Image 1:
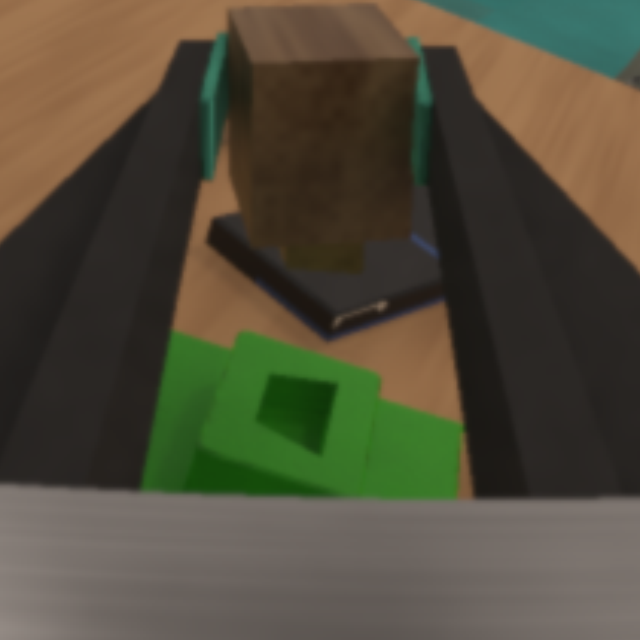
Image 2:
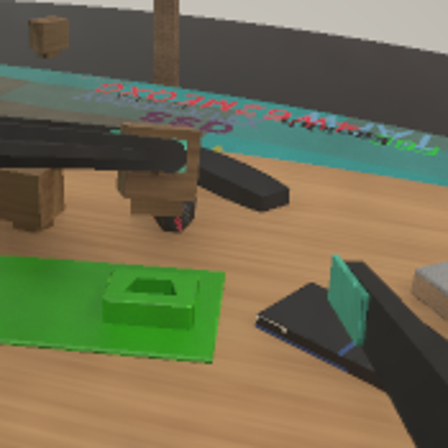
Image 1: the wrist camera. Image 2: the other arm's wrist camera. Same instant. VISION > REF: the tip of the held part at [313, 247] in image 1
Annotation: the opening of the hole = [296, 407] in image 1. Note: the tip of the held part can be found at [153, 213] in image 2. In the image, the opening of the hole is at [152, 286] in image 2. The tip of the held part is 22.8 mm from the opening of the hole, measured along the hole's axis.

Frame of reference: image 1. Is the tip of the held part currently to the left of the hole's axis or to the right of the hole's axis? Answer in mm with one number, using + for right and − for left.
-4.4
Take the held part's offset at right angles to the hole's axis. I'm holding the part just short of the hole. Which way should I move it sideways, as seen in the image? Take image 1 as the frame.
Right.
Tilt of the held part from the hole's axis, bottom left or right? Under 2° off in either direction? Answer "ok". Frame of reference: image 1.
Right
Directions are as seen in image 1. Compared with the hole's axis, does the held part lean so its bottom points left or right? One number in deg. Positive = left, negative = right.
-16
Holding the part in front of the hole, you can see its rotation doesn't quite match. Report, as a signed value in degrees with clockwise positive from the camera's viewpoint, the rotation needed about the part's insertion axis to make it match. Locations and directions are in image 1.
+18 degrees
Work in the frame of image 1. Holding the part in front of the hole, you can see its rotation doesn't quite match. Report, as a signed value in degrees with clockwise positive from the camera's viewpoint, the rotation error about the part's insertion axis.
-18 degrees
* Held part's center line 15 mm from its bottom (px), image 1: [316, 127]
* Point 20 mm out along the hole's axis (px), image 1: [343, 277]
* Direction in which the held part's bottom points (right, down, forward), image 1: [-0.02, 0.93, 0.37]
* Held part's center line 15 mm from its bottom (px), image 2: [157, 164]
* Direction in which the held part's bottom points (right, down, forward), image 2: [-0.07, 0.95, 0.29]
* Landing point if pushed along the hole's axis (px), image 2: [153, 279]
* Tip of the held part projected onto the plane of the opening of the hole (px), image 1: [262, 398]
